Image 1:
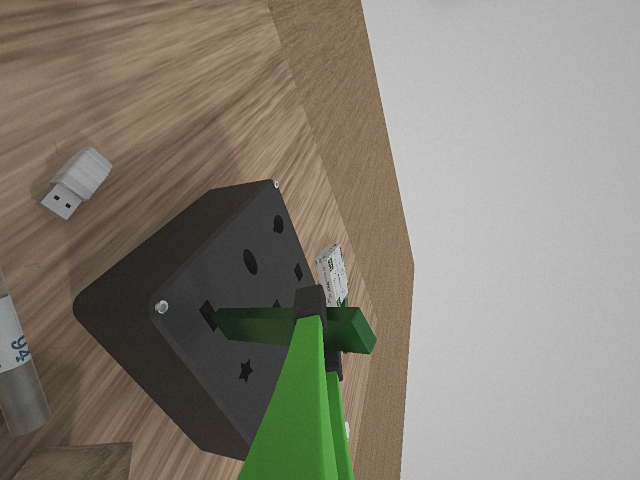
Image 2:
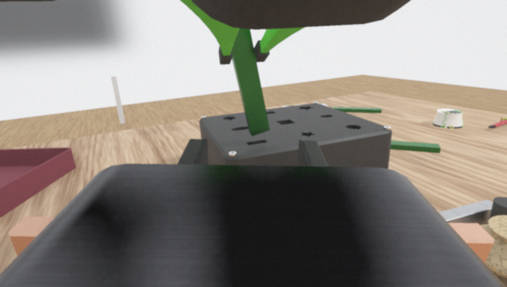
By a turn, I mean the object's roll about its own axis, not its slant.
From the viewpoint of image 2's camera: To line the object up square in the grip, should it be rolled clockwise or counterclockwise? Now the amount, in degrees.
7° clockwise
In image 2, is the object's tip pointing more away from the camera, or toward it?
Away
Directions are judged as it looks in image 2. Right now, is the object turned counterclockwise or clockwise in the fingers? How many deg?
7° counterclockwise
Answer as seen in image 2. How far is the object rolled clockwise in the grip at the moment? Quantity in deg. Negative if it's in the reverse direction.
-7
